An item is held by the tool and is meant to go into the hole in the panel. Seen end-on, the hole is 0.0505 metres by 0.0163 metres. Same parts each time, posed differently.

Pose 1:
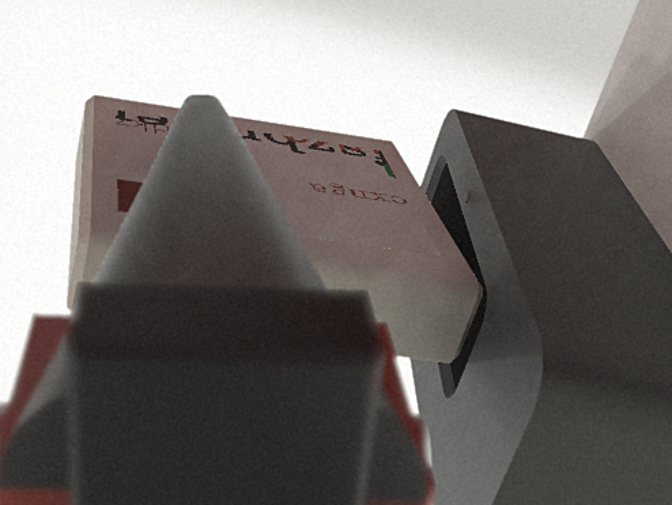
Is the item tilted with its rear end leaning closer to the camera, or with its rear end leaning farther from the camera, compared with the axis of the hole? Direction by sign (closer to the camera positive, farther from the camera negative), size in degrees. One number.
+10
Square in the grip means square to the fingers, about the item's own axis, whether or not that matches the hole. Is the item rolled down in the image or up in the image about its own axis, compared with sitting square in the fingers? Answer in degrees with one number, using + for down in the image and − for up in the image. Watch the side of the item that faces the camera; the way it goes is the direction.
+1
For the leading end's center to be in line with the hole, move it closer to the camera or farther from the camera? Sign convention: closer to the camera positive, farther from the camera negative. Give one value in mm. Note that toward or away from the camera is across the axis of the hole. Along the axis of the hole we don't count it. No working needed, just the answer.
-1.9
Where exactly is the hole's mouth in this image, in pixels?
(444, 262)
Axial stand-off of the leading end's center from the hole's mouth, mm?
4.4 mm

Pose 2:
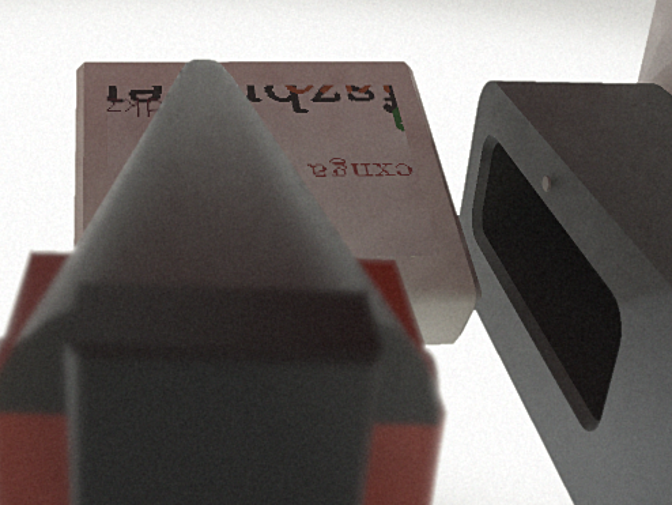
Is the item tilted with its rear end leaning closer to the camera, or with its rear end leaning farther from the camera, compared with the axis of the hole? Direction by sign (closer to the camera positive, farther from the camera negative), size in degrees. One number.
+3
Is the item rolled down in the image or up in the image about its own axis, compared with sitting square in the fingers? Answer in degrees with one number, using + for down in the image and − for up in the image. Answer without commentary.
+24
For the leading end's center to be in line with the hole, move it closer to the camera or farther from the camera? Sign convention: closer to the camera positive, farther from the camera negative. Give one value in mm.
+18.4
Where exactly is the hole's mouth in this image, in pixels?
(532, 262)
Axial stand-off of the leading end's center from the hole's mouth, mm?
8.4 mm

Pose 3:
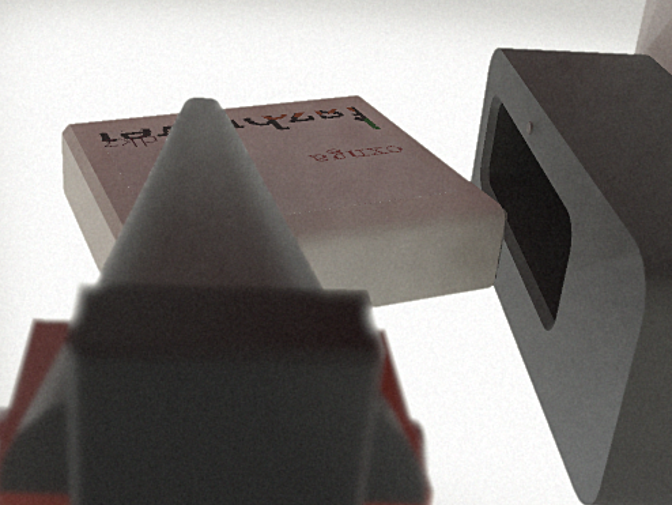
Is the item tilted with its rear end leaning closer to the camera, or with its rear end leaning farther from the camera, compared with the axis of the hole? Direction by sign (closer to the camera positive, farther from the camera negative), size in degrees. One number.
+20
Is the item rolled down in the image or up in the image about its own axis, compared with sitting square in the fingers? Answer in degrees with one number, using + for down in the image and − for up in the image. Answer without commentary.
0
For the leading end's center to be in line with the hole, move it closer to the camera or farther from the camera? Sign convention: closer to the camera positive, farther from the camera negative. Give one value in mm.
+5.1
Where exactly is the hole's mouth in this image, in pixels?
(518, 199)
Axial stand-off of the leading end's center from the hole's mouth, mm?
14.4 mm

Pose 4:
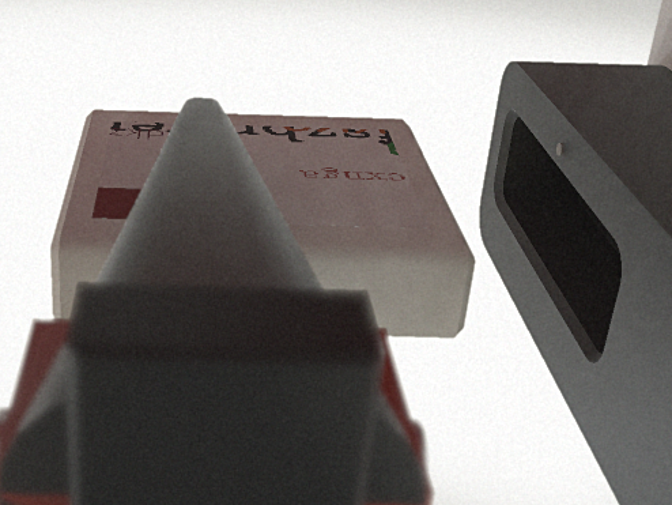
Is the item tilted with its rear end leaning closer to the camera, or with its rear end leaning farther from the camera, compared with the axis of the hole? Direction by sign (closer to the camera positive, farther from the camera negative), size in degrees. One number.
0
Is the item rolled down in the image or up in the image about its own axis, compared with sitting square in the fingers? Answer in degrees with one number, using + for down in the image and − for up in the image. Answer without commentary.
0
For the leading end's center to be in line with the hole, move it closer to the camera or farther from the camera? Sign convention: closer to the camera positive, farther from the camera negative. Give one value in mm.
+0.1
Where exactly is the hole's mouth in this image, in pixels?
(546, 220)
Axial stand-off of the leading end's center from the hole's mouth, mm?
17.7 mm

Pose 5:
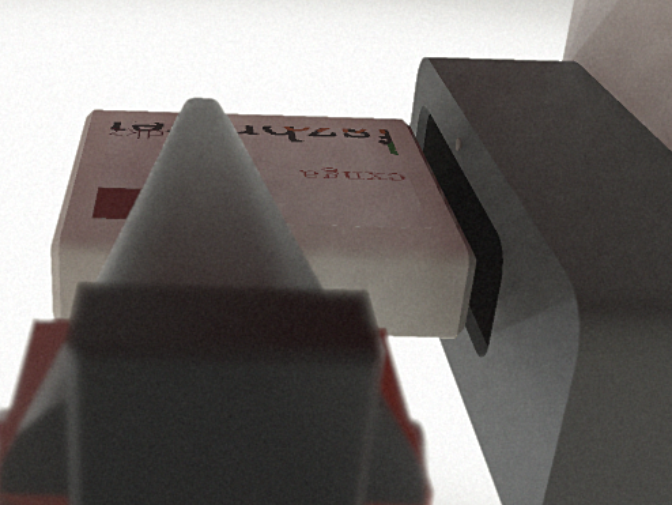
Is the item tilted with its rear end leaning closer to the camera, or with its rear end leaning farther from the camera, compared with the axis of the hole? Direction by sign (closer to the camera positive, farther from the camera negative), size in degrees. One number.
0
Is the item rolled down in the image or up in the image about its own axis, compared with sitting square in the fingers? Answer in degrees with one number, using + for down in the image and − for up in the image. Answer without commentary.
0
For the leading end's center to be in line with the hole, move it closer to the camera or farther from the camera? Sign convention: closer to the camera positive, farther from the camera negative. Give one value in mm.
0.0
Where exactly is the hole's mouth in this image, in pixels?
(448, 216)
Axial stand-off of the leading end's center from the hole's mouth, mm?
2.4 mm

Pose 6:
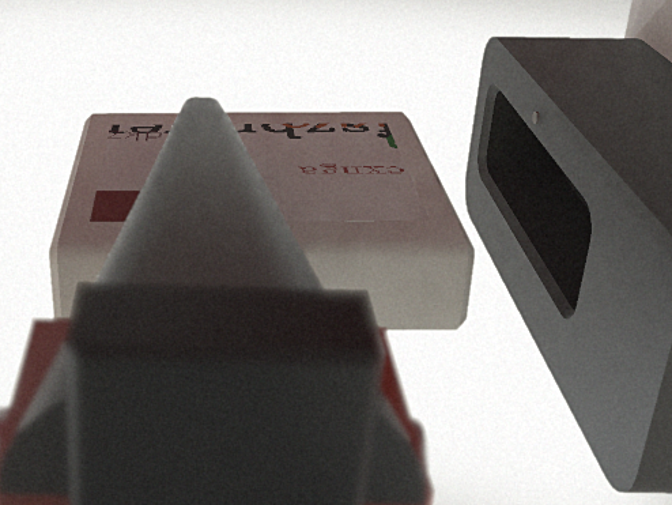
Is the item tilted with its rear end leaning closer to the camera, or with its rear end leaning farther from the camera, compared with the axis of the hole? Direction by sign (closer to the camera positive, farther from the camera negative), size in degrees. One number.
-1
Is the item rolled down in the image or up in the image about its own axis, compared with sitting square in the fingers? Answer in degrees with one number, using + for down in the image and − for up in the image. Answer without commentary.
0
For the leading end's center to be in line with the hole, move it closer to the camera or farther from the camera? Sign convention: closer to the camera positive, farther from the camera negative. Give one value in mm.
-6.4
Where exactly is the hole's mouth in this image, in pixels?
(525, 187)
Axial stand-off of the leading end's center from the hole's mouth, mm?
16.2 mm

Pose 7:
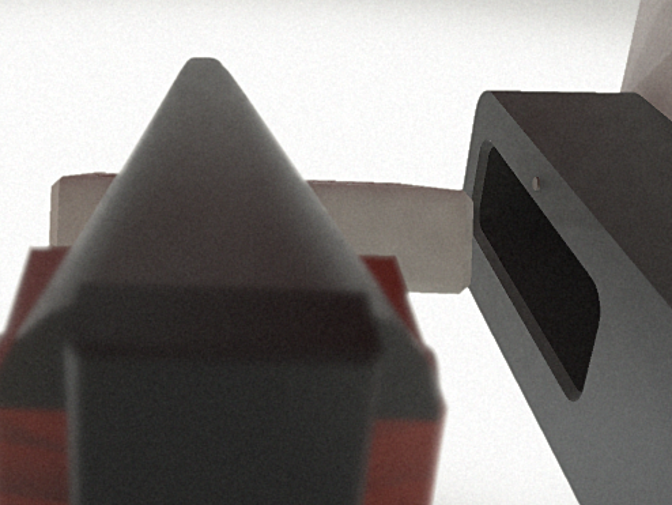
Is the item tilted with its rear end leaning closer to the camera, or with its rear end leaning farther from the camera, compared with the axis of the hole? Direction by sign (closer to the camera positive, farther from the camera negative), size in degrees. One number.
-2
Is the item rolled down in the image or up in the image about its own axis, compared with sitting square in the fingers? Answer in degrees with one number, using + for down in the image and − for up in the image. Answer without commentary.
-25
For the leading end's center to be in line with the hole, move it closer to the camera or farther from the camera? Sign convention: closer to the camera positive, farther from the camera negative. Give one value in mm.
+1.2
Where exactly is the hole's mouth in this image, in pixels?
(523, 254)
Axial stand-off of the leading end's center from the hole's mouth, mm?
14.1 mm

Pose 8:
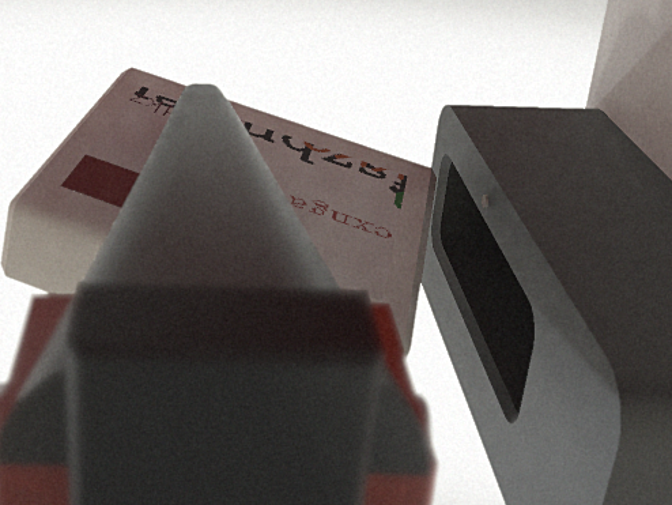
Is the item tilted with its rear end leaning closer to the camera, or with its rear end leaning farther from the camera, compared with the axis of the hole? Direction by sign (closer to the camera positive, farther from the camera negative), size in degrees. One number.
-6
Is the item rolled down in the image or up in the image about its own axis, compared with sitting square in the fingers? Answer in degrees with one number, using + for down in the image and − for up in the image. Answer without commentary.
+5
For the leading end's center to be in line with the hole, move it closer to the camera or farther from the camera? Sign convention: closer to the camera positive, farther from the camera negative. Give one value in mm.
-3.1
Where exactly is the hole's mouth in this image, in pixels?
(473, 271)
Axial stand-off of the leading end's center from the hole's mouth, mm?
10.1 mm
